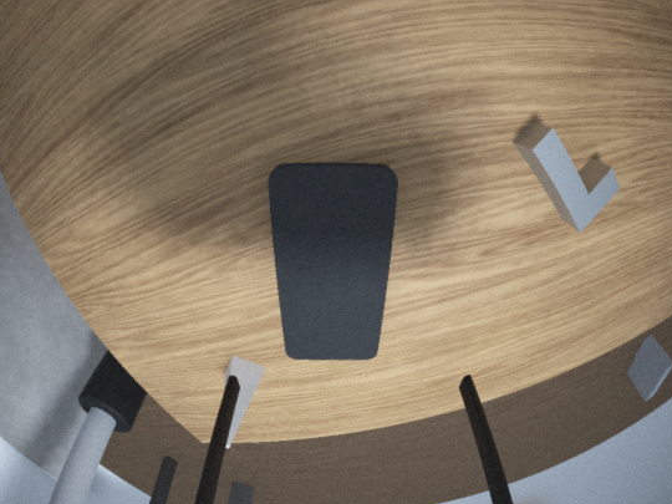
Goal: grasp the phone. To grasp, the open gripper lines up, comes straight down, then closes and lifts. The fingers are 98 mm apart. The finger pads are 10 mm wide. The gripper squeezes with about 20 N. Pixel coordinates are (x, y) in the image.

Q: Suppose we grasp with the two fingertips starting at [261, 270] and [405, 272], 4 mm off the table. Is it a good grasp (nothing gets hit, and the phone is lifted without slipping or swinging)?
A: Yes.
